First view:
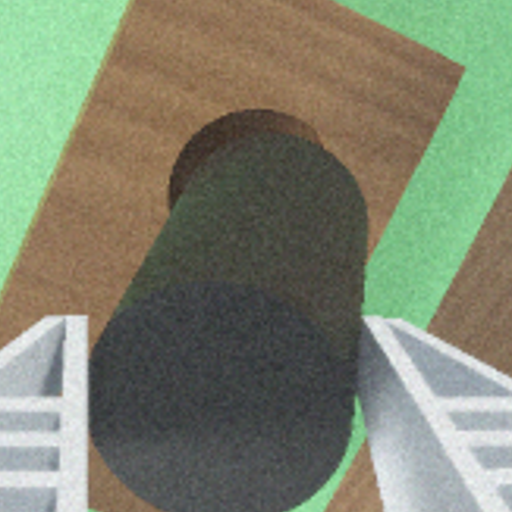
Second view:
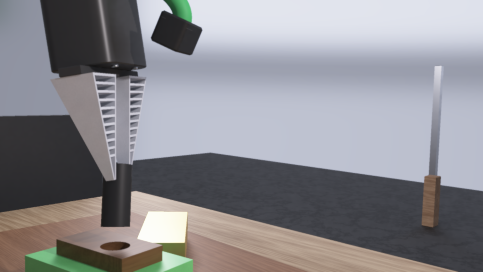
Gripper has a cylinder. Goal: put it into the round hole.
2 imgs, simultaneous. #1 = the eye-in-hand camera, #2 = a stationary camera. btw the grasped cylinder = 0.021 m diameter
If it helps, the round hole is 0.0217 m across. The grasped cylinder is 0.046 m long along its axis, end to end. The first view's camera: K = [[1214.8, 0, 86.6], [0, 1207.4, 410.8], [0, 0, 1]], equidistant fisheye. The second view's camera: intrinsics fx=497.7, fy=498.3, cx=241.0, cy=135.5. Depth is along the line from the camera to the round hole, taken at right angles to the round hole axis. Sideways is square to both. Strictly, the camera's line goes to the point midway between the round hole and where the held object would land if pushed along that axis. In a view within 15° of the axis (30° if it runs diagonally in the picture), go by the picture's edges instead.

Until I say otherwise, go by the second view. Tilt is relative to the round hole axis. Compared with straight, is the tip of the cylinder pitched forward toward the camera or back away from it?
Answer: The tip is pitched forward toward the camera.
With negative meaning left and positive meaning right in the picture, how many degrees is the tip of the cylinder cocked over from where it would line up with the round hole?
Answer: -2°
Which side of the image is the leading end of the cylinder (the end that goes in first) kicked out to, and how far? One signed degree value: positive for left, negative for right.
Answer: 2°
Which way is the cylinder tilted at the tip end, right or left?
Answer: Left
